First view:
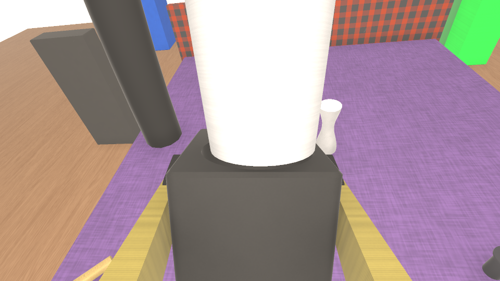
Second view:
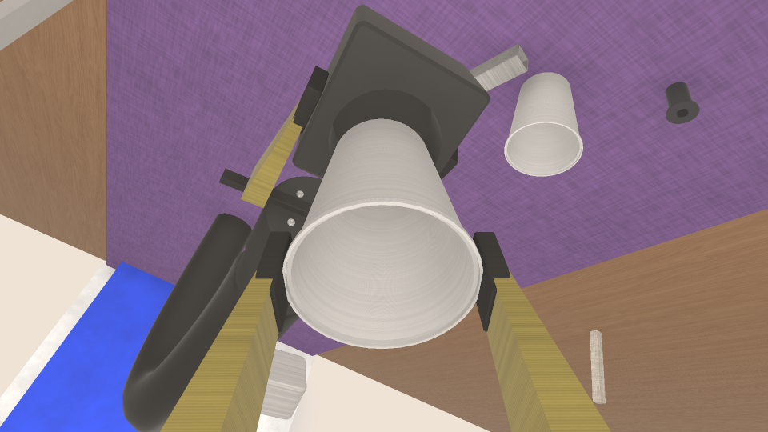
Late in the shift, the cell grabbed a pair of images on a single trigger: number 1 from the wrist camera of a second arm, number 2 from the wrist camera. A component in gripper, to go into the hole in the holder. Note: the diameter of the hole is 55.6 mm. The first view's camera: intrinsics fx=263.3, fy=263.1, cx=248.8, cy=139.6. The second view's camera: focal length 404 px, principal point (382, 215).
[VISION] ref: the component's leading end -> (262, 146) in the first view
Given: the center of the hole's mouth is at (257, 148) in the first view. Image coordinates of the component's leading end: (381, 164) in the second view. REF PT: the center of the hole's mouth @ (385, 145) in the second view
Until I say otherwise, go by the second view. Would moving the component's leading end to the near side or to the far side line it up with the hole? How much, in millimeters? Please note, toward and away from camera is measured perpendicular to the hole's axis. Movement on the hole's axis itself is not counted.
8.1 mm to the near side
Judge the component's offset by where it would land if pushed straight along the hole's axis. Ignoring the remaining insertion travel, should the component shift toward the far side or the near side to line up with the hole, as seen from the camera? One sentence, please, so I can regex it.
It should shift toward the near side.
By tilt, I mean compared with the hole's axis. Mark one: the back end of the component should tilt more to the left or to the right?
right
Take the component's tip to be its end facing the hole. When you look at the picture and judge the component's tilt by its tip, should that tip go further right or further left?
The tip should go further left.
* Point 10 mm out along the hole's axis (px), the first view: (257, 129)
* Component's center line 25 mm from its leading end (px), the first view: (261, 92)
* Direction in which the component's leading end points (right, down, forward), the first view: [0.03, 0.95, 0.30]
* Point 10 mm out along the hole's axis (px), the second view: (386, 154)
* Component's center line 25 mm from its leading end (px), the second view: (381, 191)
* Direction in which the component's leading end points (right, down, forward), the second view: [-0.01, -0.57, 0.82]
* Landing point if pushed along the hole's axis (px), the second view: (380, 161)
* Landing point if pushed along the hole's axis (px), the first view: (262, 154)
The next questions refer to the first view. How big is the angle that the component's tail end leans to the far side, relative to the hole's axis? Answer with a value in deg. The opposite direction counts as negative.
-2
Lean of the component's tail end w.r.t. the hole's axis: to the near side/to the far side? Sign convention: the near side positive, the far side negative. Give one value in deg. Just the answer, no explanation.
2
